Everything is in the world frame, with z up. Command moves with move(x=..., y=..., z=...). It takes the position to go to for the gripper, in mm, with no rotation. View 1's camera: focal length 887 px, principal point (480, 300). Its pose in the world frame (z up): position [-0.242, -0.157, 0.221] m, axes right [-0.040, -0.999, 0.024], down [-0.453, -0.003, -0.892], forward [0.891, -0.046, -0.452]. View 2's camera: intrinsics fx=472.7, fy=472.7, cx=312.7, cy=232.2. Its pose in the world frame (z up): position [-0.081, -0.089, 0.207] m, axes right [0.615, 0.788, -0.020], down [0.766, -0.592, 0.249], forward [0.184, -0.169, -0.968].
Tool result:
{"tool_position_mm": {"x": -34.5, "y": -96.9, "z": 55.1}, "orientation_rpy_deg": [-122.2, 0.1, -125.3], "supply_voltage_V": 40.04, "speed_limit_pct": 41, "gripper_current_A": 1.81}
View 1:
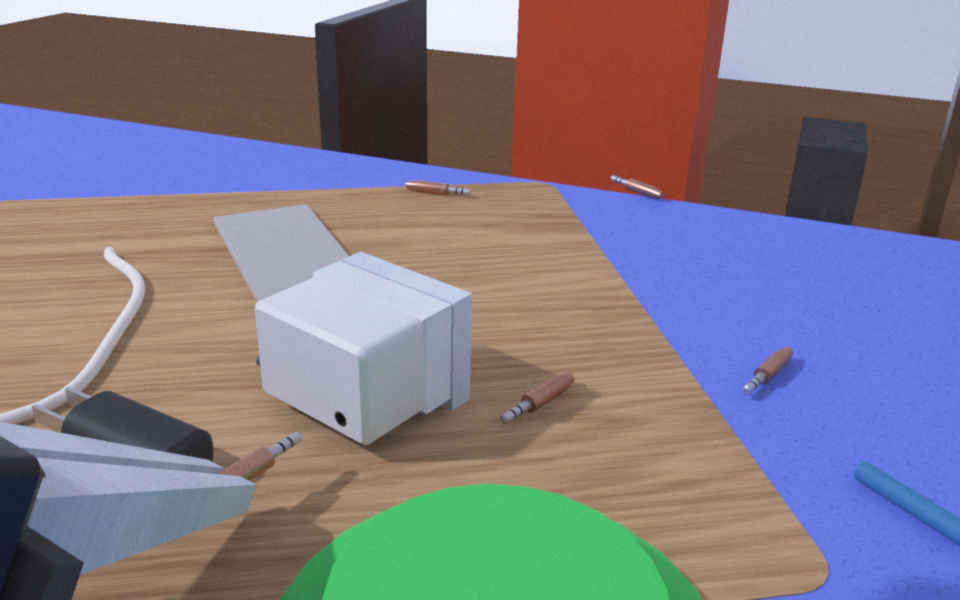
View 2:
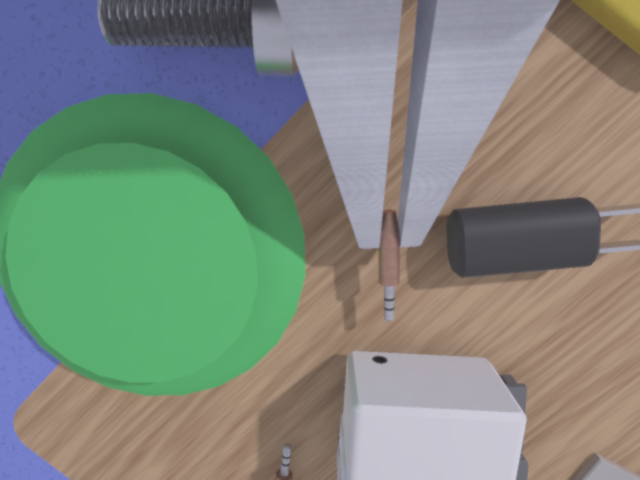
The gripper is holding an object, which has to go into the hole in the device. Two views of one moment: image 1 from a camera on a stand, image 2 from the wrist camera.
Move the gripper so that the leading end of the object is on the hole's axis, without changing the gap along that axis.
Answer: move(x=-35.6, y=-98.2, z=53.9)
